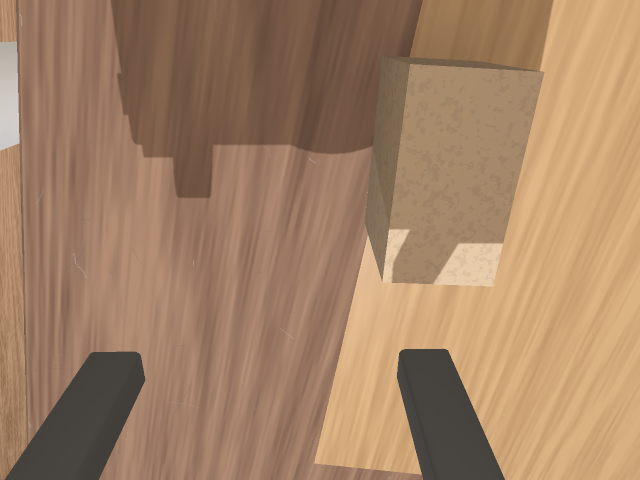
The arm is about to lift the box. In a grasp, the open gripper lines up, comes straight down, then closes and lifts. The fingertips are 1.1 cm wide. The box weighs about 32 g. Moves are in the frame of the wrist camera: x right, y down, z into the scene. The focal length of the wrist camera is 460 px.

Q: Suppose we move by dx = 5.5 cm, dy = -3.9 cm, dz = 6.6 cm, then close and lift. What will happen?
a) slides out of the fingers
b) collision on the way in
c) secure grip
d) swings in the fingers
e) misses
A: c

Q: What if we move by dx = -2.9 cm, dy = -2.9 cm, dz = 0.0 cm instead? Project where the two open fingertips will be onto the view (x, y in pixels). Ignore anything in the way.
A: (37, 255) and (289, 254)
